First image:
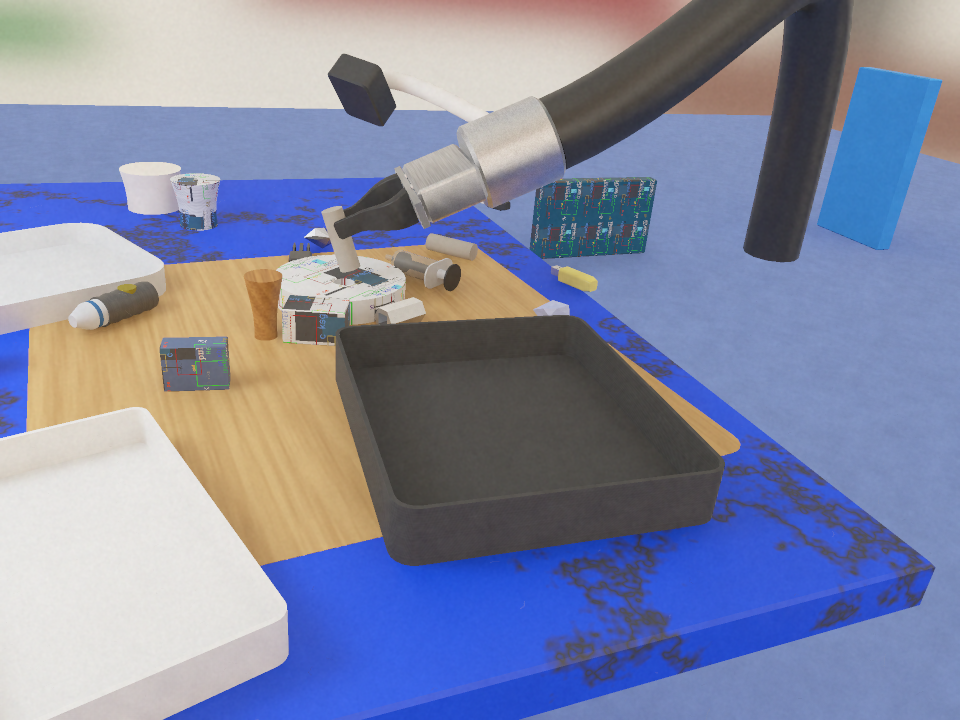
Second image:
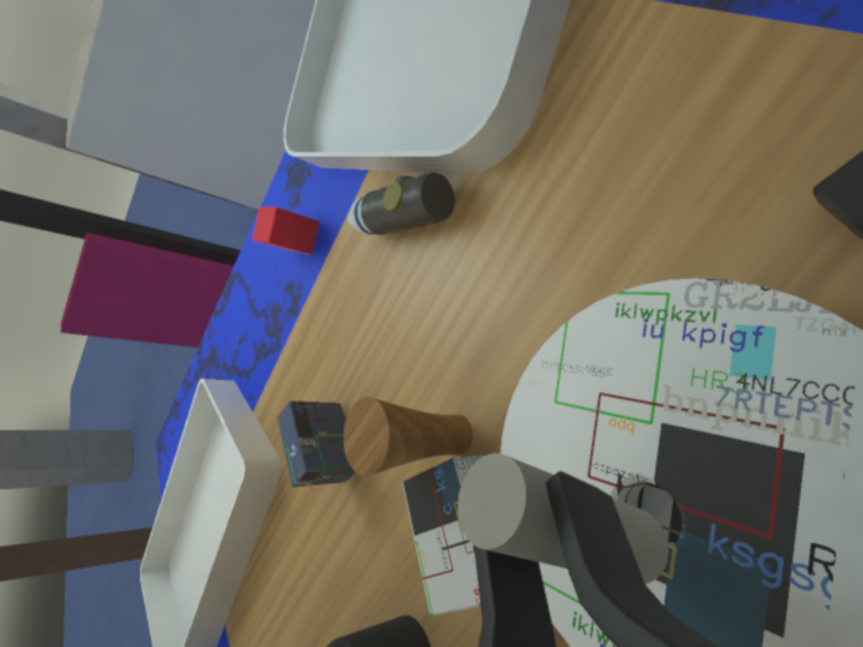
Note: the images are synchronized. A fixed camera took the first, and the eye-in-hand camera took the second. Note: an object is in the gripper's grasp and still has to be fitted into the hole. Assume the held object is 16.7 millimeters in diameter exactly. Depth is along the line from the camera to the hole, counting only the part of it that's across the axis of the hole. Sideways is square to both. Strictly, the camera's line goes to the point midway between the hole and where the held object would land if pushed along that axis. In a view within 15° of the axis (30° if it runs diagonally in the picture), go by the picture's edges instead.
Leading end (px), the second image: (633, 545)
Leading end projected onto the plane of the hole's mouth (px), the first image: (350, 281)
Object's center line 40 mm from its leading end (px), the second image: (523, 509)
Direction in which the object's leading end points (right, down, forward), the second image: [0.75, 0.41, 0.52]
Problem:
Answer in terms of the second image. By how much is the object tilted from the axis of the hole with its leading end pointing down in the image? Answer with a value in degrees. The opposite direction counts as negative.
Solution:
+17.4
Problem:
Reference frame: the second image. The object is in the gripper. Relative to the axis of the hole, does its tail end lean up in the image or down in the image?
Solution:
Up
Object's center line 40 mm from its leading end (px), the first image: (335, 221)
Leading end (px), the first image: (350, 268)
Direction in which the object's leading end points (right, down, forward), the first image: [0.23, 0.88, 0.42]
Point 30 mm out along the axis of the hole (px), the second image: (585, 534)
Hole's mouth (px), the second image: (644, 516)
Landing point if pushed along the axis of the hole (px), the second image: (652, 537)
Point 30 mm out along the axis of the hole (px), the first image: (344, 245)
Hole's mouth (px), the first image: (344, 280)
